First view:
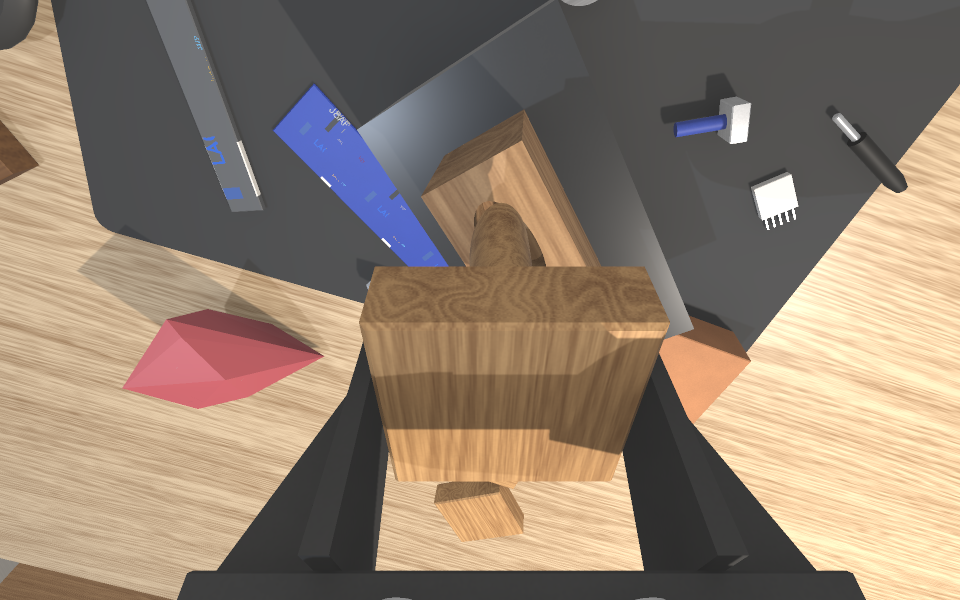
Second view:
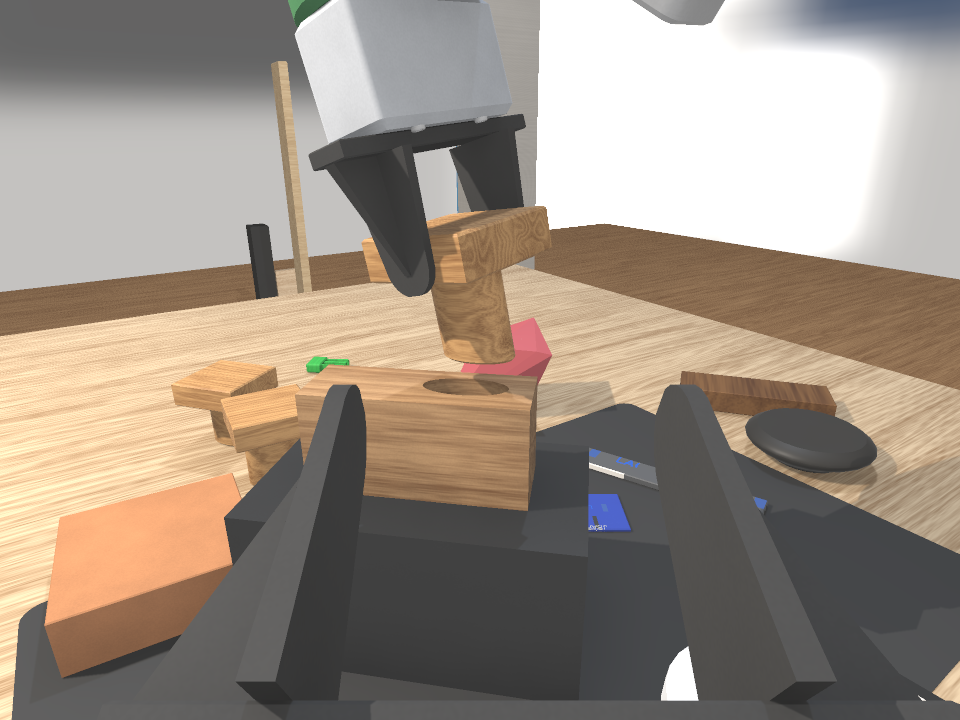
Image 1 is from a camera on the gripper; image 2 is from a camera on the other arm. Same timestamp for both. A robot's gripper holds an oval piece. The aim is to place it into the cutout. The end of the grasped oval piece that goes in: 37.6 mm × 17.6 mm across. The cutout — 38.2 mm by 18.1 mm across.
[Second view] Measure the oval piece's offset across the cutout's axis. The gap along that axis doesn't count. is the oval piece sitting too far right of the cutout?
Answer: yes
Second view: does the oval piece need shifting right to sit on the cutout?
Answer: no
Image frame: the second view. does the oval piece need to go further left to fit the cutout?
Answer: yes
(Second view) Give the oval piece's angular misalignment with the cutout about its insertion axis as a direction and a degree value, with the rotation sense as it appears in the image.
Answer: clockwise 31 deg
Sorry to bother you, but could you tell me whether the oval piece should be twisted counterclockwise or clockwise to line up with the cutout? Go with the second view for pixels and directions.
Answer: Counterclockwise
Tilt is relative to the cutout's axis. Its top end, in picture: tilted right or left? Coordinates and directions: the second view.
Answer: left
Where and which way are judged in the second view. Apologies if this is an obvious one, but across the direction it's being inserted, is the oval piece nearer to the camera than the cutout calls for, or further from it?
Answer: nearer
